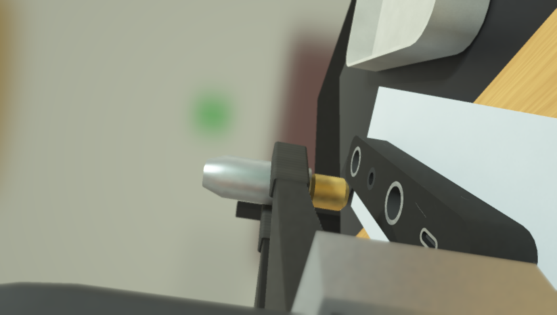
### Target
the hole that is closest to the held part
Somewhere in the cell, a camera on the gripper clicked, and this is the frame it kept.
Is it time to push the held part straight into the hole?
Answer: Yes. It's lined up and straight, so push it straight in.
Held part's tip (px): [345, 195]
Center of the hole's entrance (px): [393, 203]
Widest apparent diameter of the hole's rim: 34 px
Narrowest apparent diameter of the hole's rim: 14 px
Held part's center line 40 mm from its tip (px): [233, 177]
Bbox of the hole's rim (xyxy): [386, 186, 401, 220]
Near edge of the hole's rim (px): [400, 204]
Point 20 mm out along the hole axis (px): [339, 194]
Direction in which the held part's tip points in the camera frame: [0.98, 0.16, 0.07]
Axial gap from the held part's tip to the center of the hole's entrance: 18 mm
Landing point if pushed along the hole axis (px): [393, 202]
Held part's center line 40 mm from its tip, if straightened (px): [233, 177]
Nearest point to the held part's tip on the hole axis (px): [345, 195]
